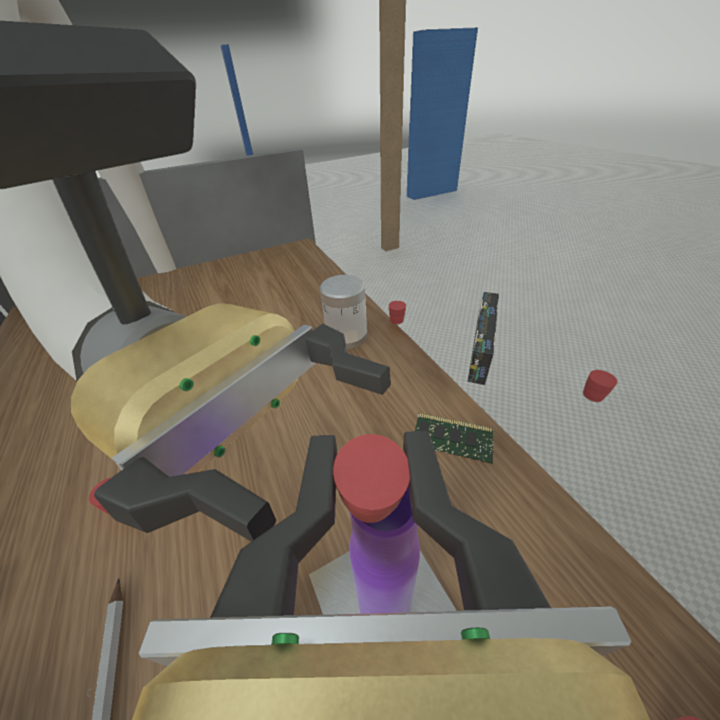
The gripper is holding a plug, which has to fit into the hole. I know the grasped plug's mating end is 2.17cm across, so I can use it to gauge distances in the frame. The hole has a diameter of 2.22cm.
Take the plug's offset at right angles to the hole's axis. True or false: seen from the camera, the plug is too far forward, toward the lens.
True
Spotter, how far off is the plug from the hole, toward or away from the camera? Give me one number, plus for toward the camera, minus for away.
+1 mm
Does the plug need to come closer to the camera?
No.
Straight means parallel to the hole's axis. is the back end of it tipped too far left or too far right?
right
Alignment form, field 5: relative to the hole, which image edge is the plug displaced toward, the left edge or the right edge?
Left edge
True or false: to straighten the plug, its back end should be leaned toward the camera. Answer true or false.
false
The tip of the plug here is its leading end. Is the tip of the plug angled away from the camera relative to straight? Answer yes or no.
yes
